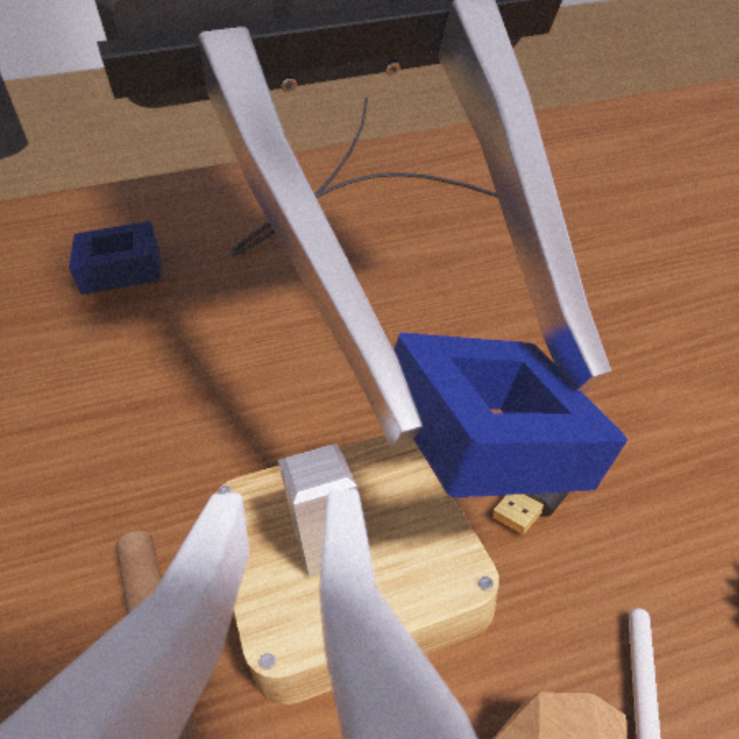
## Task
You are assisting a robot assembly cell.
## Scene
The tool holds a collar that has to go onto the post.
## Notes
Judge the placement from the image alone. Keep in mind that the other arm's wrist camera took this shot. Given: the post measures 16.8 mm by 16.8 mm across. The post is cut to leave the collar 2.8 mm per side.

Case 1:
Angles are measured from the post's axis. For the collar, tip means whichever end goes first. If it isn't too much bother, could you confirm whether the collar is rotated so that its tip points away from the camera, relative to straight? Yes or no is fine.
No

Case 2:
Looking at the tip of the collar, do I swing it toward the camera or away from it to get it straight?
Away

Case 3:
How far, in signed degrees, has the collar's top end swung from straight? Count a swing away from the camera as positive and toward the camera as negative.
+8°

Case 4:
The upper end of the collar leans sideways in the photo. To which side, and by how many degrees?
Right, 19°

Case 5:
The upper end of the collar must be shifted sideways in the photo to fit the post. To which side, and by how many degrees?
Left, 19°

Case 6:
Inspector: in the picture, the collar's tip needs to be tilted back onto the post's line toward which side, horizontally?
Right

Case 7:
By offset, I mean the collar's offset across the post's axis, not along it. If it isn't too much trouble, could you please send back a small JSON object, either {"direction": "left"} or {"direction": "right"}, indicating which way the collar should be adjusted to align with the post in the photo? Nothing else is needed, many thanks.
{"direction": "left"}

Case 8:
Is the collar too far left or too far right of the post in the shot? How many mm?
Right, 43.8 mm

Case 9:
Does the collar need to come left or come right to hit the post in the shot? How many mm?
Left, 43.8 mm

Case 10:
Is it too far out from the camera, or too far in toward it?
Too far out from the camera, 1.7 mm.

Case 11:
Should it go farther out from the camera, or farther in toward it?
Farther in toward the camera, 1.7 mm.

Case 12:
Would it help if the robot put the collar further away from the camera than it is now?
No
